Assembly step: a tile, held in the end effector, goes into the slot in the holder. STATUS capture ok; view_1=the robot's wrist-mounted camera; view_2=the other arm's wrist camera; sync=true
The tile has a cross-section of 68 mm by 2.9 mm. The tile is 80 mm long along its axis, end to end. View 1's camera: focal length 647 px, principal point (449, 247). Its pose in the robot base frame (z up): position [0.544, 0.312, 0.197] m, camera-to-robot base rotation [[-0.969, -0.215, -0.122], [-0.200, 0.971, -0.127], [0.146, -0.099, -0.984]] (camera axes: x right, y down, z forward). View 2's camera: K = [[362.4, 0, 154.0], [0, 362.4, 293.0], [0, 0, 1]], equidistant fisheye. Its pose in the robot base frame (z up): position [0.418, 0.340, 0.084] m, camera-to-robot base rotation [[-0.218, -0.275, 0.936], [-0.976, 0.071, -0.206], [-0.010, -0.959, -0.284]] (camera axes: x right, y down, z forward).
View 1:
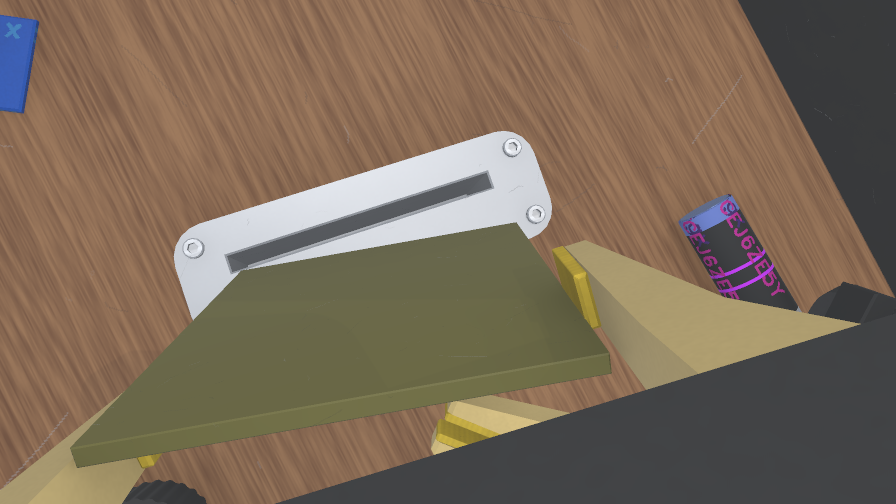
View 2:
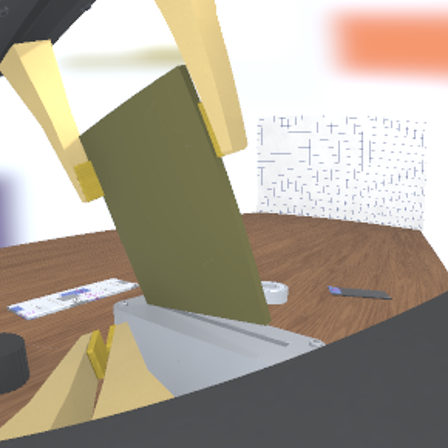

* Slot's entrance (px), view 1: (364, 220)
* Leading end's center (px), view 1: (380, 251)
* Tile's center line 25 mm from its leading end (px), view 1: (372, 281)
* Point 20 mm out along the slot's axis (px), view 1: (365, 207)
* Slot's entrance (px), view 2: (211, 320)
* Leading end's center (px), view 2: (198, 311)
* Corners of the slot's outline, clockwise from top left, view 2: (149, 303), (156, 301), (290, 342), (284, 346)
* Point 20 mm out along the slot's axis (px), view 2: (213, 272)
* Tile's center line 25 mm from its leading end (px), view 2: (176, 251)
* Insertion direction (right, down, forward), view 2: [0.01, 0.96, 0.28]
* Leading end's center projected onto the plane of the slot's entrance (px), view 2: (198, 327)
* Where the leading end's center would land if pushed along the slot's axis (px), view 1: (379, 254)
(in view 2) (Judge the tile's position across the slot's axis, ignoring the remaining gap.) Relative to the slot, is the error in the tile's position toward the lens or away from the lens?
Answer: Toward the lens
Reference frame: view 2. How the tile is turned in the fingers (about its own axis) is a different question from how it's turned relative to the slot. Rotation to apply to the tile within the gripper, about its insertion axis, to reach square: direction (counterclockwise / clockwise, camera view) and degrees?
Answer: counterclockwise, 7.8°
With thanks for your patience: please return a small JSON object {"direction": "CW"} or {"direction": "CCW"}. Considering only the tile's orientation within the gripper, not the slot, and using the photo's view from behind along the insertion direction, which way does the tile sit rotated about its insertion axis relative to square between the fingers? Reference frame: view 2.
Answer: {"direction": "CW"}
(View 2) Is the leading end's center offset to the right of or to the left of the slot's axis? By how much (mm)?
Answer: Left, 5.1 mm
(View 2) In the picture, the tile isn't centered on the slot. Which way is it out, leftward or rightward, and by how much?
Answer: Leftward, 5.1 mm
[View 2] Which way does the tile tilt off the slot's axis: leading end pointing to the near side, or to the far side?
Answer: Far side
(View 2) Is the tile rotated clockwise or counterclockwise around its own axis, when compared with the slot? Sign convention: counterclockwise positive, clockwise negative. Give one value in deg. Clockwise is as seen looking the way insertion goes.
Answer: -7.8
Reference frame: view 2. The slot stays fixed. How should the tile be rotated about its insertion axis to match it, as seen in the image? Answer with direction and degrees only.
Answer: counterclockwise 7.8 degrees
